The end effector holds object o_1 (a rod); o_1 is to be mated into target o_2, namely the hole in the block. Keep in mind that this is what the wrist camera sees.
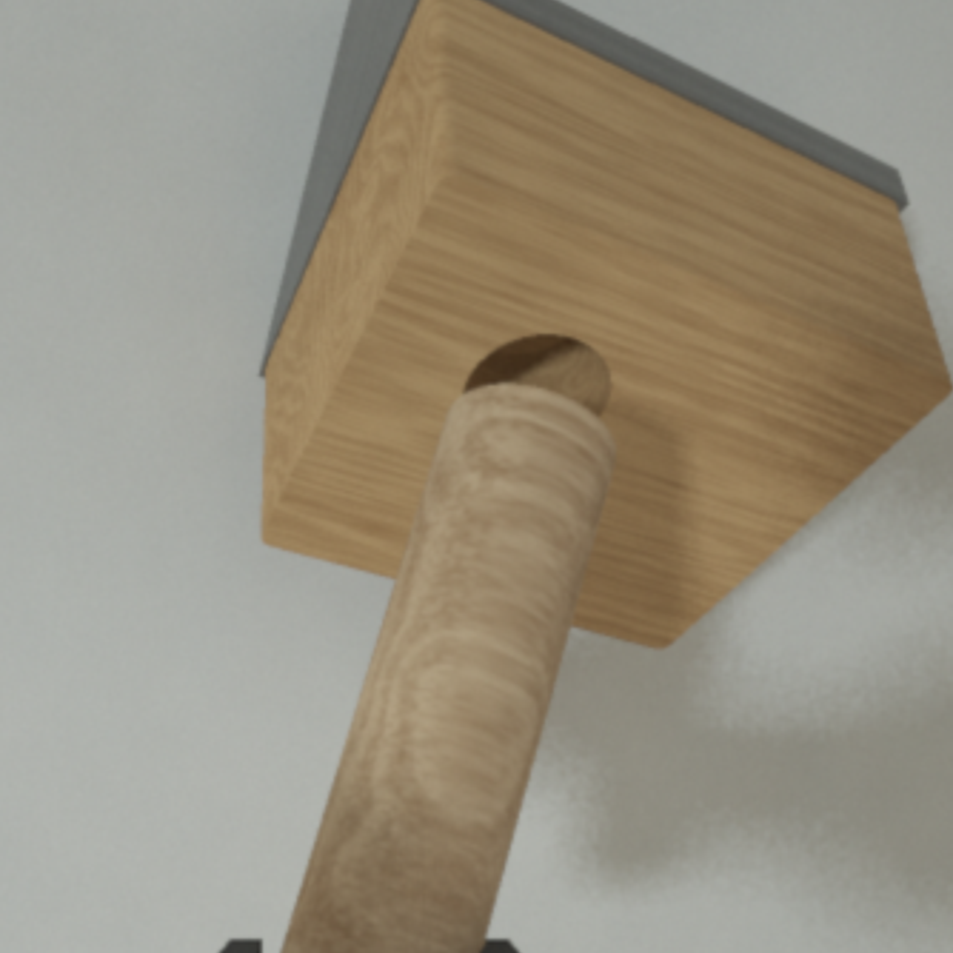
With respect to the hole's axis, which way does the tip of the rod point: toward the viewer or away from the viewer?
toward
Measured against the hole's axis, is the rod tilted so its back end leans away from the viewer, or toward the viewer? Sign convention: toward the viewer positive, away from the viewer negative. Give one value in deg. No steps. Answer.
-8.7
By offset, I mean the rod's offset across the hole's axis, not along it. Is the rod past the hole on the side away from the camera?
No
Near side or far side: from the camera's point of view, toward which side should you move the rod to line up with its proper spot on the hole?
Far side
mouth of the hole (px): (536, 396)
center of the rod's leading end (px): (529, 443)
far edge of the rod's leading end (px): (539, 493)
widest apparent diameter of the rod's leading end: 175 px
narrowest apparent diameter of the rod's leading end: 104 px
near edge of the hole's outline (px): (530, 335)
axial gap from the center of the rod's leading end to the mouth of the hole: 31.5 mm
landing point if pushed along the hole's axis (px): (514, 289)
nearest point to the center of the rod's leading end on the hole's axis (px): (551, 541)
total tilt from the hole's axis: 21.1°
